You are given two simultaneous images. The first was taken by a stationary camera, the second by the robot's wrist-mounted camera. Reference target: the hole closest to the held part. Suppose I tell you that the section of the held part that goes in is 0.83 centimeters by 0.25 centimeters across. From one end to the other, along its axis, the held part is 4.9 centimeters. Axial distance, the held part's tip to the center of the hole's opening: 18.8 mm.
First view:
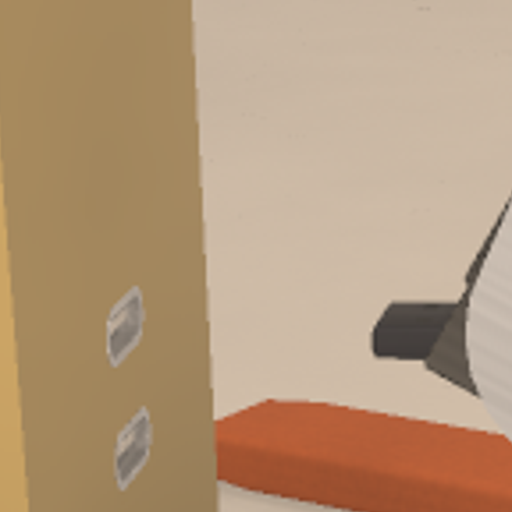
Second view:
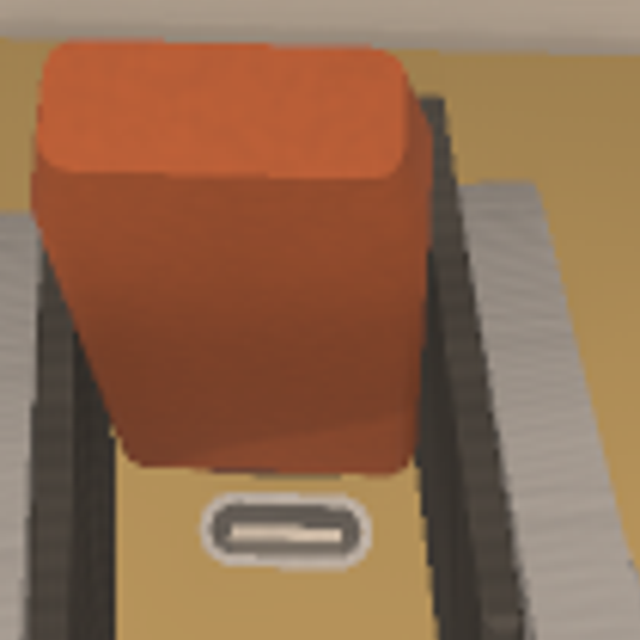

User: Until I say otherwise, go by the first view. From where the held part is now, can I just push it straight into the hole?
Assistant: Yes. It's lined up and straight, so guide it straight in.

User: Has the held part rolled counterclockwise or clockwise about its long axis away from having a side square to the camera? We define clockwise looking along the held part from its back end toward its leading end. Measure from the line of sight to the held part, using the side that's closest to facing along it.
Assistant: counterclockwise

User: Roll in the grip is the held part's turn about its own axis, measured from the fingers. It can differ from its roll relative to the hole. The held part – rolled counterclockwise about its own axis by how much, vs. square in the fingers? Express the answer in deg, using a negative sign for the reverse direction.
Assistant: -6
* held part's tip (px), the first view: (381, 330)
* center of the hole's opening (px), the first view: (124, 326)
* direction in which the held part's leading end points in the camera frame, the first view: [-0.98, -0.03, 0.20]
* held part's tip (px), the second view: (274, 453)
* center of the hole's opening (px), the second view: (285, 530)
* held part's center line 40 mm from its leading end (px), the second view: (235, 195)
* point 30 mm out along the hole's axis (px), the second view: (265, 397)
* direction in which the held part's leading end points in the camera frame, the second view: [0.03, 0.33, 0.94]
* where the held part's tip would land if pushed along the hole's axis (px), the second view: (286, 530)
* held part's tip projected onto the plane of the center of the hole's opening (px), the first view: (124, 326)

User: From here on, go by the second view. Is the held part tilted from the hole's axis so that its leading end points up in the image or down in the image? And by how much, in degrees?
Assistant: 0°
